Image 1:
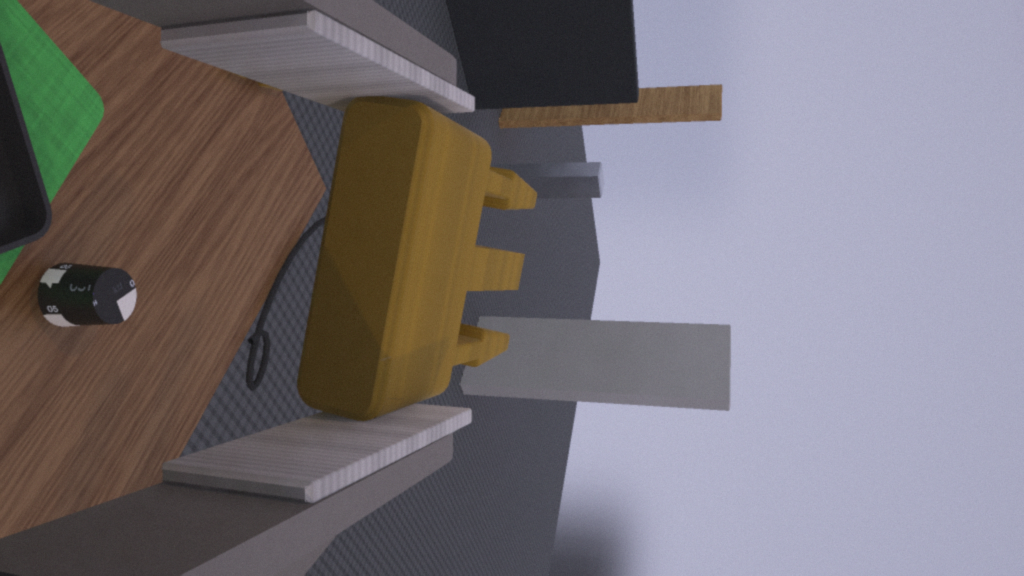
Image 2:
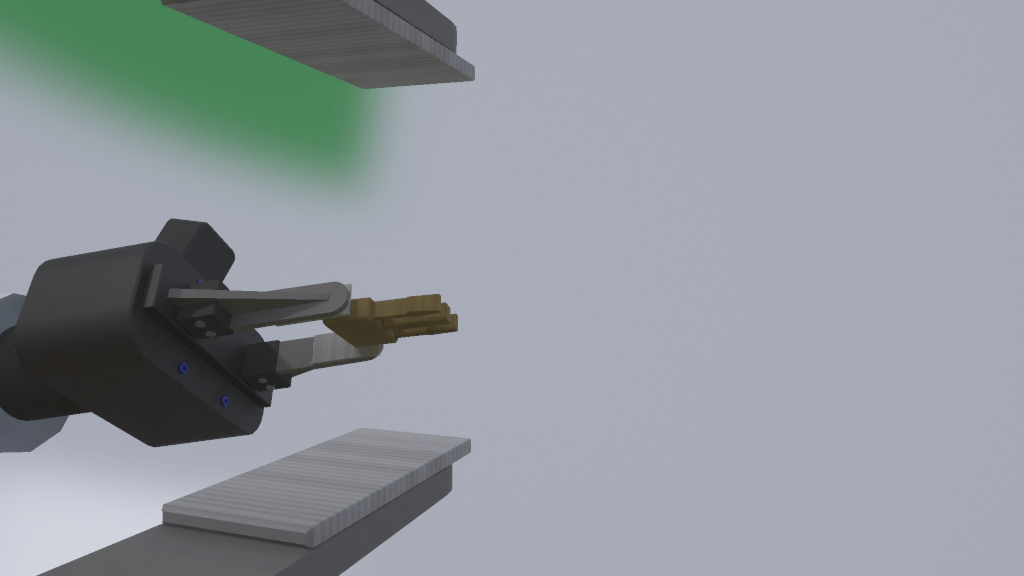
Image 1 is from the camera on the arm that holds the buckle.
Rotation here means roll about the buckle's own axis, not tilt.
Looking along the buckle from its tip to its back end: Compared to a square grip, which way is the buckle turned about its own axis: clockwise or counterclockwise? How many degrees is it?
10 degrees counterclockwise
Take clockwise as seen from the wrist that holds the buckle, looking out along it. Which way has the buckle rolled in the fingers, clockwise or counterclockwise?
Clockwise
